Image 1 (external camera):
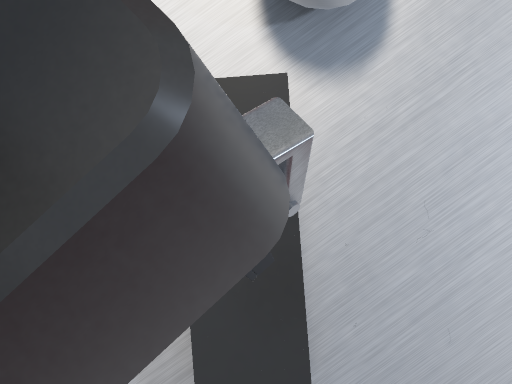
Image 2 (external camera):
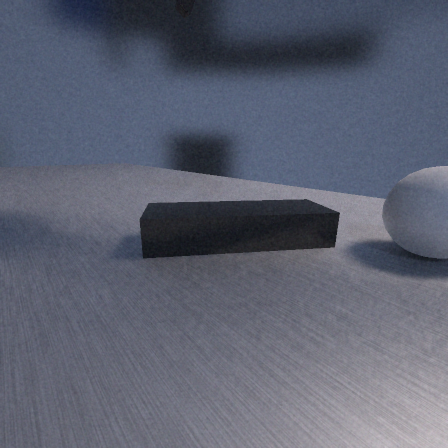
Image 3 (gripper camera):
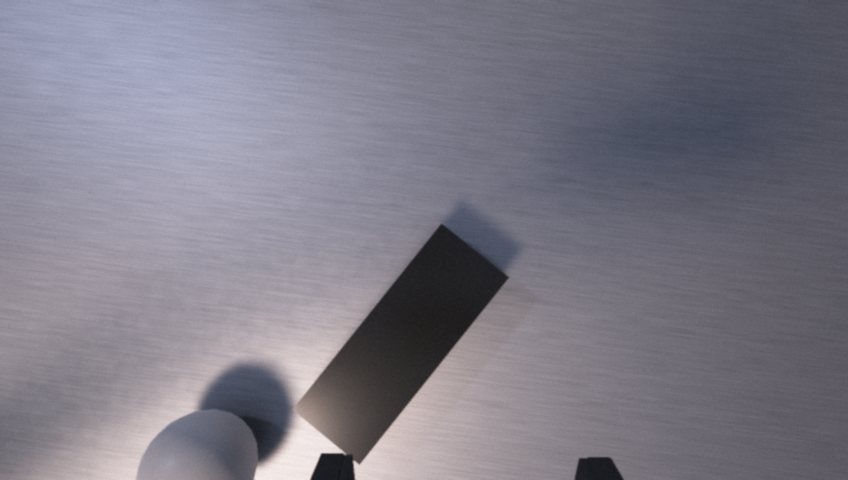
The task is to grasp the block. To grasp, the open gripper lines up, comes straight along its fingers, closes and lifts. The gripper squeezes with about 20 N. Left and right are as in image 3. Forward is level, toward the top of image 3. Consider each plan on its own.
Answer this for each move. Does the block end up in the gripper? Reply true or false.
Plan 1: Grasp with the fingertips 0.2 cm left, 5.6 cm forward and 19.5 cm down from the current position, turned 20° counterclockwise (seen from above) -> false
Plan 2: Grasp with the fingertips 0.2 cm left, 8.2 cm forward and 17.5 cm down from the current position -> false
